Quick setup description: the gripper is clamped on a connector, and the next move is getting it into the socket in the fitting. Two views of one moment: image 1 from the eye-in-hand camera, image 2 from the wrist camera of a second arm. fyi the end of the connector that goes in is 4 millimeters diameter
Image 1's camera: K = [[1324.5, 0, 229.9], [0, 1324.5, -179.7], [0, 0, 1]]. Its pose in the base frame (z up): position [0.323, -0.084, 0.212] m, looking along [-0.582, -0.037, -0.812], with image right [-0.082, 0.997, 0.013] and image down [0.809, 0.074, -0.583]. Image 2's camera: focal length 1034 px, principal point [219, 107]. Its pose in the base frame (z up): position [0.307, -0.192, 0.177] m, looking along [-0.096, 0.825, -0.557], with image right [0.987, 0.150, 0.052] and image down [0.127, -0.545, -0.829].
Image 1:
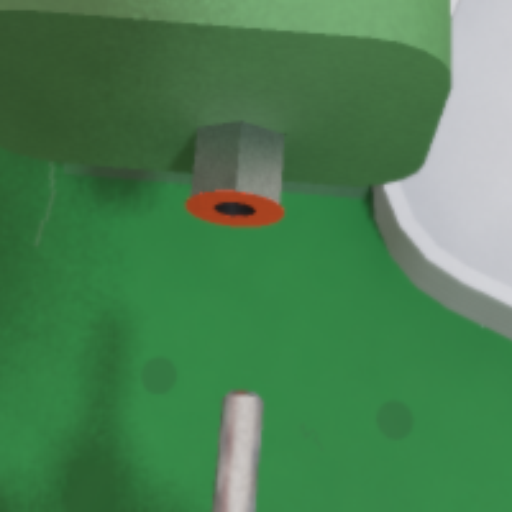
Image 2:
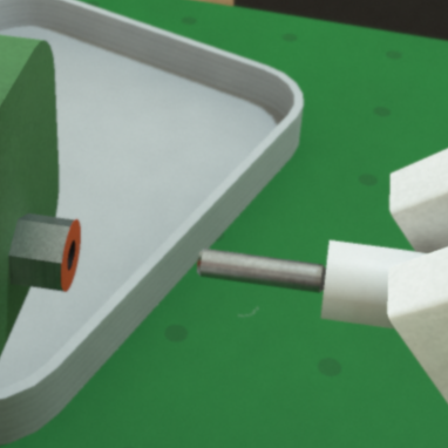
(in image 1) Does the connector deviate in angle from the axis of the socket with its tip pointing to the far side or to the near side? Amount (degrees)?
1° to the far side
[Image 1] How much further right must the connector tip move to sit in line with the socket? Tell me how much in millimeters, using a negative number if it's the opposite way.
-2.3
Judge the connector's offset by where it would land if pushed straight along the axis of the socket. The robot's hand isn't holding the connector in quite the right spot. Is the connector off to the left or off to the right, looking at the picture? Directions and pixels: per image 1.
It's off to the right.
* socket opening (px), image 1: [234, 209]
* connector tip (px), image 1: [243, 394]
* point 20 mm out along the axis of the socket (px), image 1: [218, 415]
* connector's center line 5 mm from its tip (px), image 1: [238, 450]
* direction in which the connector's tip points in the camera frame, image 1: [0.10, -0.79, 0.60]
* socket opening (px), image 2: [71, 255]
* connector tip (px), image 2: [198, 262]
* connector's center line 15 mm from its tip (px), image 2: [303, 276]
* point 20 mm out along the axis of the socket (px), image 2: [210, 275]
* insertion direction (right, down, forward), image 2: [-0.99, -0.13, 0.10]
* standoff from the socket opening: 17.9 mm
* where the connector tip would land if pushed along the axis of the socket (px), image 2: [75, 244]
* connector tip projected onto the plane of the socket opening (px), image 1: [256, 210]
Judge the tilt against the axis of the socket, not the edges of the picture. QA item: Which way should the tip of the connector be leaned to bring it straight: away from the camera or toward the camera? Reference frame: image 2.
The tip should be leaned 2° toward the camera.
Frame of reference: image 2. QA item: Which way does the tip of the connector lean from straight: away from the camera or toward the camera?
The tip leans 2° away from the camera.
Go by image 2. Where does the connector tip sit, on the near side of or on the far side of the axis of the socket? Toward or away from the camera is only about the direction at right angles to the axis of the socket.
far side
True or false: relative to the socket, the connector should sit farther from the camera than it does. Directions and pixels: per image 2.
False
